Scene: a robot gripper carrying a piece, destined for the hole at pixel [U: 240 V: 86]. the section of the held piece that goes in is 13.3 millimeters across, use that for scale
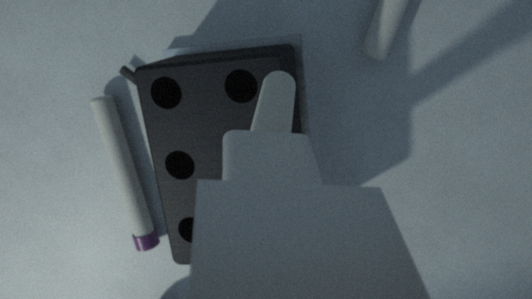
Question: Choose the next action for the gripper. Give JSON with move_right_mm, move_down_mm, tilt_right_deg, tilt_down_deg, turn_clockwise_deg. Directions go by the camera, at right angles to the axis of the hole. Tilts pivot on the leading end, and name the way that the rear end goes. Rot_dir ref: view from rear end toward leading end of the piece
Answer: {"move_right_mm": -19.3, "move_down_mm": 3.7, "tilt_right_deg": -4, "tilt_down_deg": -14, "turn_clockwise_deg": 0}

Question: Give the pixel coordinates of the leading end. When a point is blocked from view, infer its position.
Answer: (279, 85)

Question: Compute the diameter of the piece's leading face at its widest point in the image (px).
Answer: 30

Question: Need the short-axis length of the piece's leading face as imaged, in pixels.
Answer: 27

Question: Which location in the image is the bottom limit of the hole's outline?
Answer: (241, 103)

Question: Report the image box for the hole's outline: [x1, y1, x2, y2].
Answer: [224, 69, 257, 103]

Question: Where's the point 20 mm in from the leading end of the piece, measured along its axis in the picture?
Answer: (275, 107)

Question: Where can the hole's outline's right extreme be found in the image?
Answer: (257, 87)

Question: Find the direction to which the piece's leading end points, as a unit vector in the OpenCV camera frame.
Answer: [0.10, -0.54, 0.84]

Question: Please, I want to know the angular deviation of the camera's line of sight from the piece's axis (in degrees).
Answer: 24

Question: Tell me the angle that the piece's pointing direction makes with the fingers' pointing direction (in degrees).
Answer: 11

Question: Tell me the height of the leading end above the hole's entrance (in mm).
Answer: 15.0

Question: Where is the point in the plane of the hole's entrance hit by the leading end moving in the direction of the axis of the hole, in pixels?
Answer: (284, 79)

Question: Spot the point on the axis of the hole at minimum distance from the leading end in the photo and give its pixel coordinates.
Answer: (232, 93)

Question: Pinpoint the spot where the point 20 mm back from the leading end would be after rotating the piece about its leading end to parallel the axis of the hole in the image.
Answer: (271, 95)

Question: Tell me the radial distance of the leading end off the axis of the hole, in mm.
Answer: 19.6
